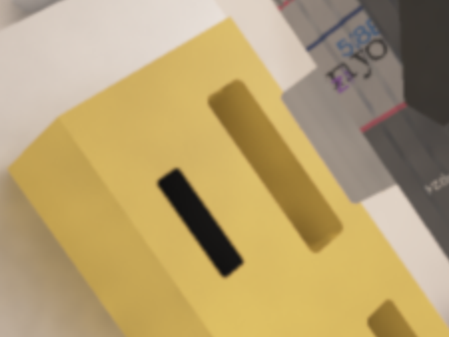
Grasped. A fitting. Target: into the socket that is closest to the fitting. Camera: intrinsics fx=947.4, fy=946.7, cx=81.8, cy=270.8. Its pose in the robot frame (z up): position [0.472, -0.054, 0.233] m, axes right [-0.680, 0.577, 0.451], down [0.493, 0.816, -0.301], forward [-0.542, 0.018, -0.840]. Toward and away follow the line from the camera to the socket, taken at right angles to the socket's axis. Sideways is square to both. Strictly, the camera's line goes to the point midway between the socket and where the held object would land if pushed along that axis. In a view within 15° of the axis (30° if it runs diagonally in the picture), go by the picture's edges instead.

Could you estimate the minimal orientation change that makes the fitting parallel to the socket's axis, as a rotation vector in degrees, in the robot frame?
[0, -8, 0]

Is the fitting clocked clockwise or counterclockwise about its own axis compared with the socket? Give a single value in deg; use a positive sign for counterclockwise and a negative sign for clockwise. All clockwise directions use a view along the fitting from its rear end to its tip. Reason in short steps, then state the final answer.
Across its tip, its midline runs from (290, 92) to (360, 195)
Matched to the socket, that would run from (289, 93) to (361, 195)
So it's rolled about 1° clockwise
Answer: -1

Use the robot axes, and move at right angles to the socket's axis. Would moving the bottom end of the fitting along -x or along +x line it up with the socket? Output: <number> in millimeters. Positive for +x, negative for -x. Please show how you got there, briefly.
Move toward the bottom of the picture ≈ 0.2 mm, along [0.07, 1.00, 0.00]
Move to the far side ≈ 2.1 mm, along [-1.00, 0.07, 0.00]
x: 0.2 × 0.07 + 2.1 × -1.0 = -2.1 mm
Answer: -2.1

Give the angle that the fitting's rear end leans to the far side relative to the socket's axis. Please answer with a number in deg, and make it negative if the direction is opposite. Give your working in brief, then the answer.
If it were straight, the fitting would be seen about 49° from end-on
It's seen about 41° from end-on
Its rear end leans 49 - 41 = 8° to the near side, so its tip points to the far side
Answer: -8

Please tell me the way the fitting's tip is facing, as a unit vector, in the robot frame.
[-0.15, 0.01, -0.99]

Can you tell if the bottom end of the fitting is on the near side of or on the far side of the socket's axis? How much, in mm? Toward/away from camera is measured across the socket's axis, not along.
2.1 mm to the near side
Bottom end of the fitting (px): (325, 144)
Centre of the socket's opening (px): (200, 222)
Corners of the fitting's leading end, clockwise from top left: (280, 98), (299, 85), (369, 188), (351, 203)
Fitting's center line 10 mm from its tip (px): (359, 122)
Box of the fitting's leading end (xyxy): [280, 85, 369, 203]
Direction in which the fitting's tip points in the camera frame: [-0.34, 0.23, 0.91]
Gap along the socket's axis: 42.2 mm
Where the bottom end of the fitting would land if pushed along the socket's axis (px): (193, 225)
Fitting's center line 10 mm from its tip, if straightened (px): (365, 119)
